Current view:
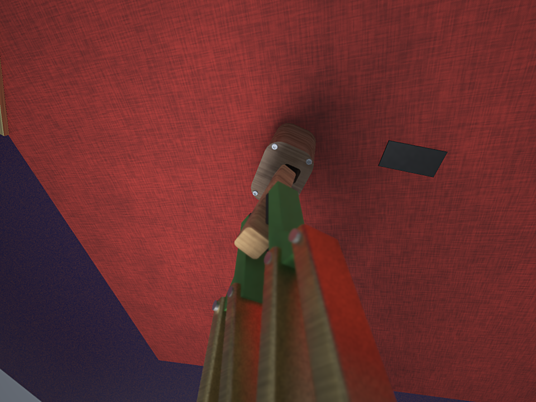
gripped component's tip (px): [284, 175]
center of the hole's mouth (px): [289, 173]
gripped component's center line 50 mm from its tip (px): [270, 205]
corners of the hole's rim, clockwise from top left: [285, 162], [301, 170], [294, 184], [278, 177]
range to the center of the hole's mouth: 19.1 cm
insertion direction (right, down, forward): [0.19, -0.51, 0.84]
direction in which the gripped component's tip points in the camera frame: [0.22, -0.43, 0.88]
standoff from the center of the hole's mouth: 6 mm
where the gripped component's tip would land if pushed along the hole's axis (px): [285, 172]
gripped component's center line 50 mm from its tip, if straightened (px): [272, 212]
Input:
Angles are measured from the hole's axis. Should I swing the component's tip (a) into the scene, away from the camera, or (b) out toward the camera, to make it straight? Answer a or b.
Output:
b
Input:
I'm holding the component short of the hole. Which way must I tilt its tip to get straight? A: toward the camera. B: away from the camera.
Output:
A
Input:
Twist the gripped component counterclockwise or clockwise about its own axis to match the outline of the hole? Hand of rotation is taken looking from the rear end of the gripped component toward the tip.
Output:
counterclockwise
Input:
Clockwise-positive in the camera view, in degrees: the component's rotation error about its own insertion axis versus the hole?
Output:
14°
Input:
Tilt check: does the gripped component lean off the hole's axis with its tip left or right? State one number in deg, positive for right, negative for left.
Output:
+3
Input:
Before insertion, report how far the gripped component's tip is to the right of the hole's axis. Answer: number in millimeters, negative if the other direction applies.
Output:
-3
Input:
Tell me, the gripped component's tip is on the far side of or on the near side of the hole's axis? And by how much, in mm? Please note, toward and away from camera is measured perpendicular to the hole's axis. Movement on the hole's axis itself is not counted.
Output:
near side, 1 mm
